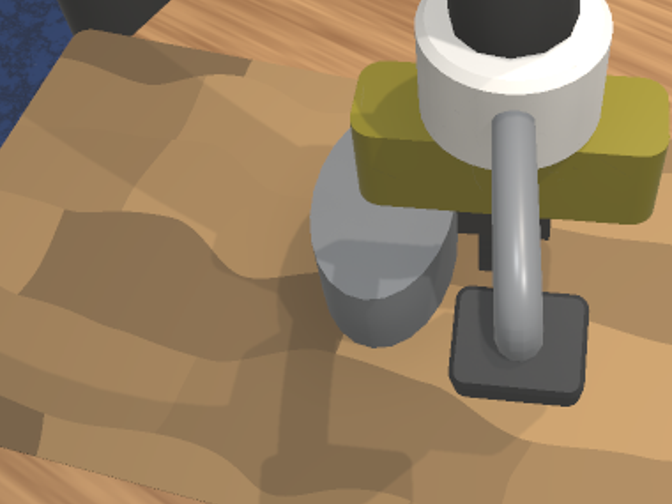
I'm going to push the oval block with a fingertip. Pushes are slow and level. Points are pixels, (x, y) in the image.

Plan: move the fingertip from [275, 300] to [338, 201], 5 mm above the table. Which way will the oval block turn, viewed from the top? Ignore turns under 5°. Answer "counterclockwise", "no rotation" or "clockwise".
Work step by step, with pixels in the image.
In the image, it goes mostly up.
The center of mass is at [387, 224]. Projected to the push's height, it's at [389, 244].
The push's line passes left of the center of mass.
Pushing up, left of the center of mass, turns it clockwise.
Answer: clockwise
